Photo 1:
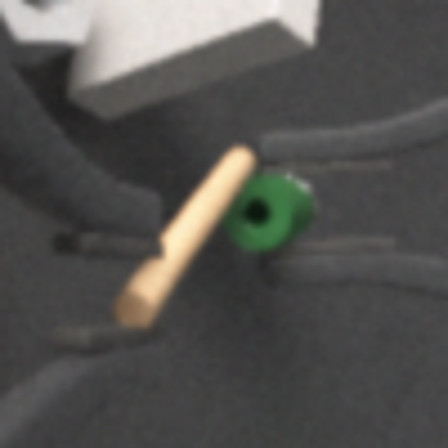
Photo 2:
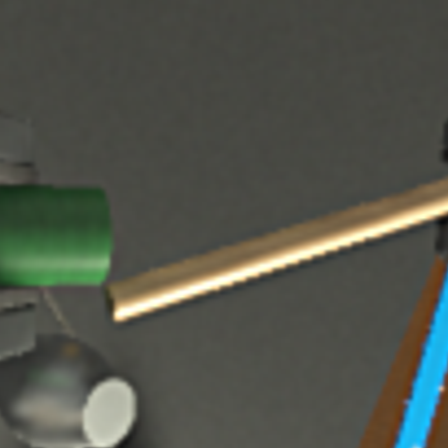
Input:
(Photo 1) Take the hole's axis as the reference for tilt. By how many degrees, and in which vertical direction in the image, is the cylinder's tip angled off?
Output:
16° up

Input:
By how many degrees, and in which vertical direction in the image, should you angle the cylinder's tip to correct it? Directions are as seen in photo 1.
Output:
16° down

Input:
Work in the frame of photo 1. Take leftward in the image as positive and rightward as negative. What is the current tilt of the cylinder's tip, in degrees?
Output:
2°

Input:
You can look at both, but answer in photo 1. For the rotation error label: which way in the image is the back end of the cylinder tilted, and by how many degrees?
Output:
Right, 2°

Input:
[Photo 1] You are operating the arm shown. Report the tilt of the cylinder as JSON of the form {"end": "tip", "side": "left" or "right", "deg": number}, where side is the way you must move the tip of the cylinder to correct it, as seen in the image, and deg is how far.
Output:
{"end": "tip", "side": "right", "deg": 2}

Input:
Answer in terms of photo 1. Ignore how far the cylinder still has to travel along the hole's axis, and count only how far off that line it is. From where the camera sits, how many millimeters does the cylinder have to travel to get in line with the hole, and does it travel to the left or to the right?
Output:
2.5 mm, to the right

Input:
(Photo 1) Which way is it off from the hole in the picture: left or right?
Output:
Left

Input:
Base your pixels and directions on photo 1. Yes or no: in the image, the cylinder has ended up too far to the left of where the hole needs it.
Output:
Yes

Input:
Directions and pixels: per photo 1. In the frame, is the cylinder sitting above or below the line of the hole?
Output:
Above

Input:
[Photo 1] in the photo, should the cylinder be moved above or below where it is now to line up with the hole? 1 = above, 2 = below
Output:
2
